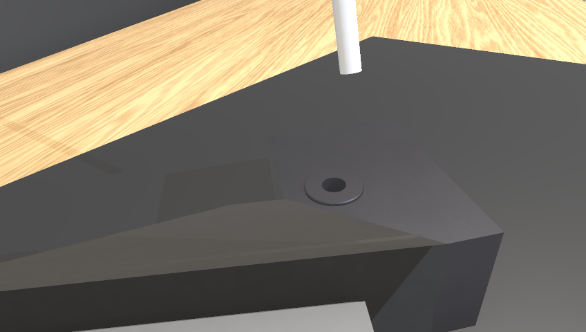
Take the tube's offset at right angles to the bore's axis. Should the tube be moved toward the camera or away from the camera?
toward the camera

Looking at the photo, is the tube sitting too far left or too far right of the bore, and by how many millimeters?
Too far right, 6.7 mm

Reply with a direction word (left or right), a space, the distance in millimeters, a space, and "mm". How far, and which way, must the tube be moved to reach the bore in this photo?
left 6.7 mm

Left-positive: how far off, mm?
-6.7 mm

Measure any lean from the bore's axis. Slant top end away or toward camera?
toward

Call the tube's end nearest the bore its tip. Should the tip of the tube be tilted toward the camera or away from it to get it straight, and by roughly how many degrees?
Away from the camera, 10°

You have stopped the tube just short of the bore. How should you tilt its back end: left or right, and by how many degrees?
Right, 6°
